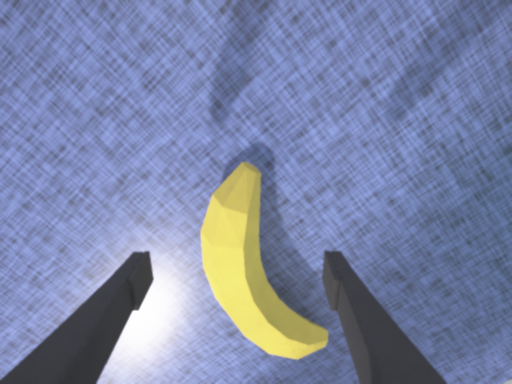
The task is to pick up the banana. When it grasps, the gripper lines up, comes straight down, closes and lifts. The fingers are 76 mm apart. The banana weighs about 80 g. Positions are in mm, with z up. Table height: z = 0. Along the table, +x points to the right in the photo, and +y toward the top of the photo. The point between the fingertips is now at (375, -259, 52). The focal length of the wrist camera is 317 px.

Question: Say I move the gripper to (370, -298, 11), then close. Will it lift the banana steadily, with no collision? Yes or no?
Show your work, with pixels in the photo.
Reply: Open fingertips: (171, 279) and (295, 279)
Their height above the table: 11 mm
Way in: clear.
The fingers overlap it by 18 mm from their tips.
Width at the pads: 39 mm
Once gripped, the pads press on it head-on.
Weight: about 80 g
Center of mass: (253, 284), 6 mm horizontally from the middle of where it's gripped
The pads can hold that.
Answer: Yes
